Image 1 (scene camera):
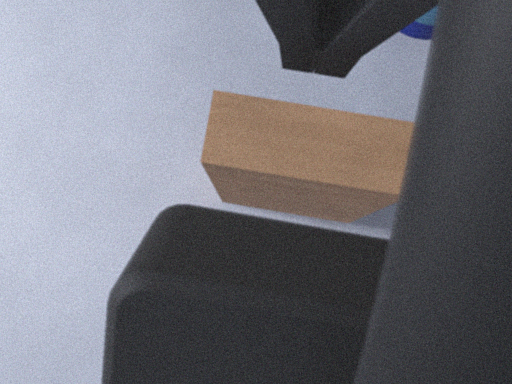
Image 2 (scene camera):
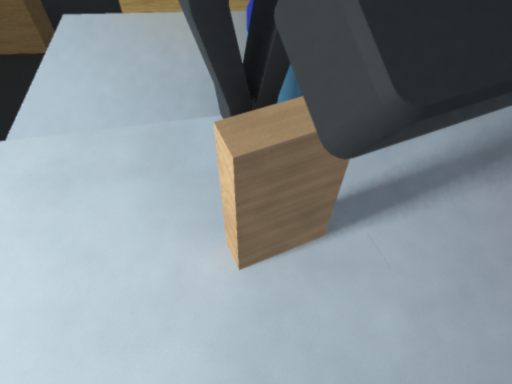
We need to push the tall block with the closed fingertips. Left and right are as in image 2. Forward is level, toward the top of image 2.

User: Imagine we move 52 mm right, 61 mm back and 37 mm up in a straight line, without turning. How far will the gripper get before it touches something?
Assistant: About 27 mm
